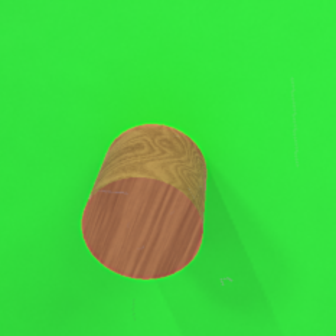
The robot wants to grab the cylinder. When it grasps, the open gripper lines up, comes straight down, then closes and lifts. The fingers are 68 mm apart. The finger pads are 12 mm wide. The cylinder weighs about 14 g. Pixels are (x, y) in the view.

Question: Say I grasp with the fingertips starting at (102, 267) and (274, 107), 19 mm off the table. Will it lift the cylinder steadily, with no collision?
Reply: Yes
